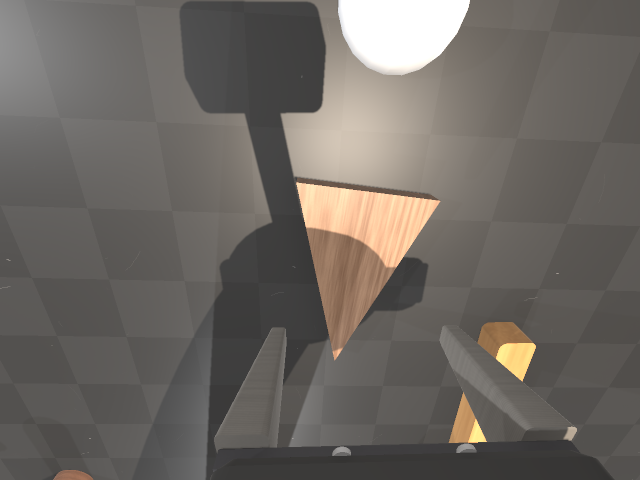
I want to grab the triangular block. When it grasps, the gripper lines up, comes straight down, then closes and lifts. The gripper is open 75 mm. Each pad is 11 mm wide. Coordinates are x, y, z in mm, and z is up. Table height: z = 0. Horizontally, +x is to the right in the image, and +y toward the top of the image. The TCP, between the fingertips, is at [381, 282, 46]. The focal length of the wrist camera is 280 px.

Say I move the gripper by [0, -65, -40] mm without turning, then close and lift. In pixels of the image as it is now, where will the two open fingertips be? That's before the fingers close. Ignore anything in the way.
[294, 366] and [400, 364]

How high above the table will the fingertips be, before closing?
6 mm

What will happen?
The fingers miss it, and close on air.

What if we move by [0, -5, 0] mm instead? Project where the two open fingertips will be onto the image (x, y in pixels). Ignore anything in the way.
[286, 344] and [439, 341]

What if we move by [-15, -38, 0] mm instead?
[261, 391] and [400, 388]

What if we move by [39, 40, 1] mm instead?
[373, 262] and [548, 261]

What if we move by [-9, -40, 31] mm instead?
[263, 458] and [433, 454]
